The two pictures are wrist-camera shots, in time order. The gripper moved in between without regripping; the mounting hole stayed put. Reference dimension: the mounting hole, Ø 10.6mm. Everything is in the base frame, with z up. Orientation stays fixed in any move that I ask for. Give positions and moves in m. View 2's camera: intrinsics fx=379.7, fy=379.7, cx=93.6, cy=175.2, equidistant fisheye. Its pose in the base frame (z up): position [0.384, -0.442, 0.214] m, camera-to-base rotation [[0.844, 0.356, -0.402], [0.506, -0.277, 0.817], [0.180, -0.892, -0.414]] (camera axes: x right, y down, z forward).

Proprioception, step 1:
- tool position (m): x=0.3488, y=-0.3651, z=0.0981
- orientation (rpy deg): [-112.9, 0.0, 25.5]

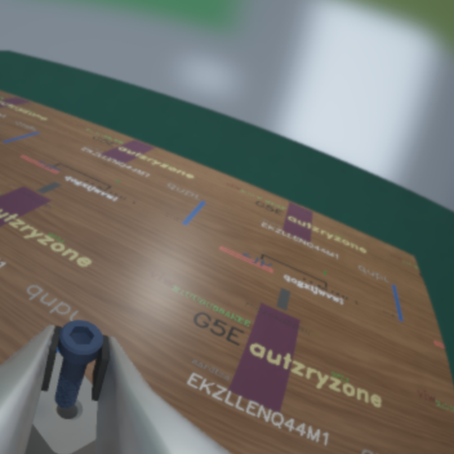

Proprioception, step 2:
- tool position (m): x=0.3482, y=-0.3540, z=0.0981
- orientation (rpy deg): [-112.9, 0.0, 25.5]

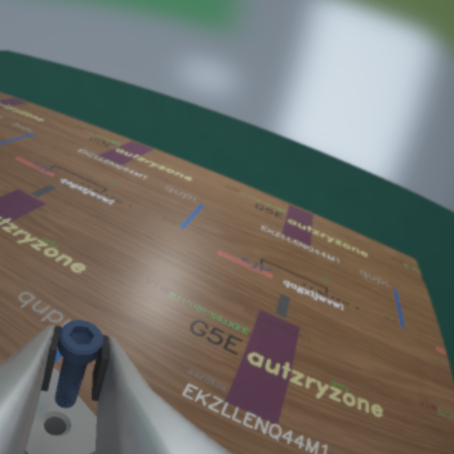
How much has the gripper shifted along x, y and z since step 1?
x=-0.0006, y=0.0111, z=0.0000

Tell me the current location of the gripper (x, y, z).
x=0.3482, y=-0.3540, z=0.0981

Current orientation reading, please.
[-112.9, 0.0, 25.5]

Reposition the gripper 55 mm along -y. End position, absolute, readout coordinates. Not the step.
x=0.3482, y=-0.4090, z=0.0981
